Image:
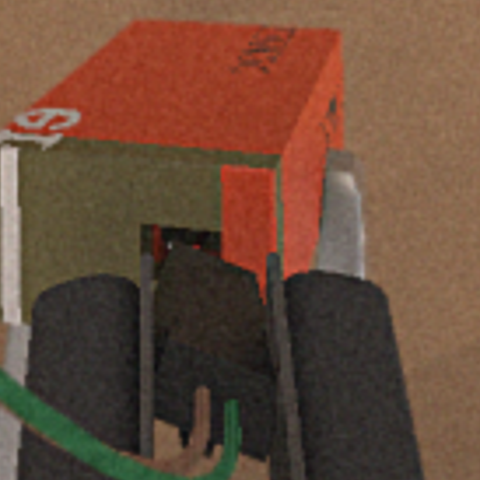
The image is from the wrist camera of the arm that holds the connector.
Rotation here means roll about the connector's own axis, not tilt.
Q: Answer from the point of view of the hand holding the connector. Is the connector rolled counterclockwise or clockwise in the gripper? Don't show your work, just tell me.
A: clockwise
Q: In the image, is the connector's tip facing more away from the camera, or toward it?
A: away
